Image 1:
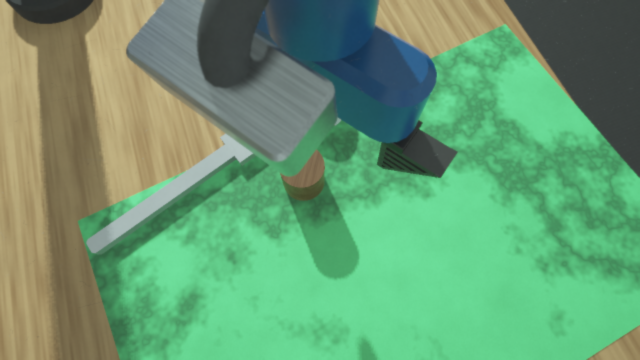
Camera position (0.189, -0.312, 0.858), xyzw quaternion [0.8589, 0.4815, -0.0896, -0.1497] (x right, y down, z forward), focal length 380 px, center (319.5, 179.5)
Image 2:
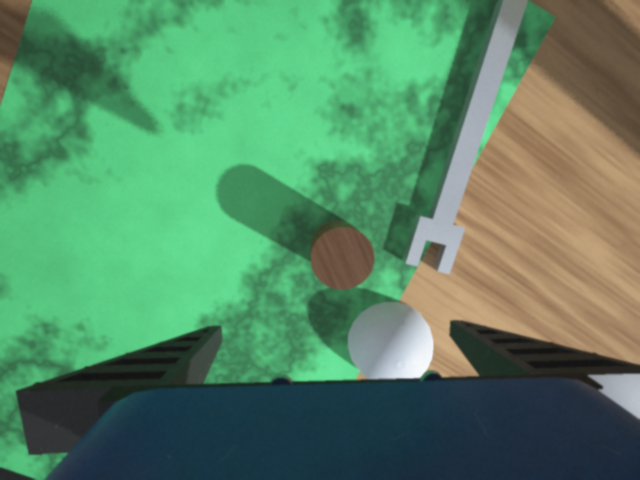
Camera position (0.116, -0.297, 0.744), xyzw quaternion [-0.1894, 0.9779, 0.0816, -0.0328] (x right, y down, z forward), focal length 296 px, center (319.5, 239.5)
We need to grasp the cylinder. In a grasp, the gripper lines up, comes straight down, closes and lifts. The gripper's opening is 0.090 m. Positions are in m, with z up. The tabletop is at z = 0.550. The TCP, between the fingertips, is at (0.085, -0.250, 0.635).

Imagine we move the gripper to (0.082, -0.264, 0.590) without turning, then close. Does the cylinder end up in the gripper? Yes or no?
No
